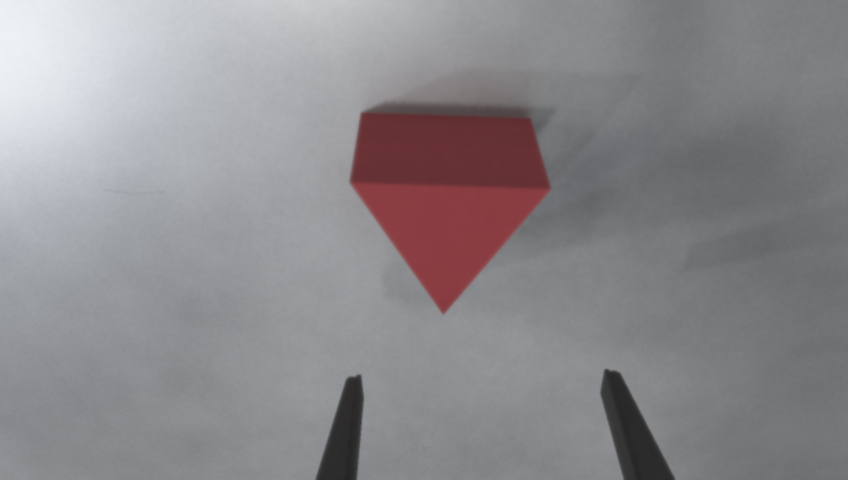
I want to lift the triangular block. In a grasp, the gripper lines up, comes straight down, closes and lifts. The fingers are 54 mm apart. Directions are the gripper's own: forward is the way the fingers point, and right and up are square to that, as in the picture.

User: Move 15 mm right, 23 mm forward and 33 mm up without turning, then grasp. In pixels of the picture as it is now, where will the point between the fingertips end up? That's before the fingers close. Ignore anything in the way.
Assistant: [545, 202]

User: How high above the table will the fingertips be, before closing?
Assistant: 9 mm

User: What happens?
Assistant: A finger hits the triangular block on the way in.

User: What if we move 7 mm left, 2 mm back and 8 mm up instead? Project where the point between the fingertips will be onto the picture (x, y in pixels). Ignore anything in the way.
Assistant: [451, 363]

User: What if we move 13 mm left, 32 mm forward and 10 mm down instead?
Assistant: [423, 320]

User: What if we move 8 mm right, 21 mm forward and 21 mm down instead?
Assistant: [506, 376]

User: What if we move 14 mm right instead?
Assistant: [542, 382]

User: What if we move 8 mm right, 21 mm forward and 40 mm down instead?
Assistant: [503, 420]

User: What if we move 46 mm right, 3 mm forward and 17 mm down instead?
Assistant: [669, 418]
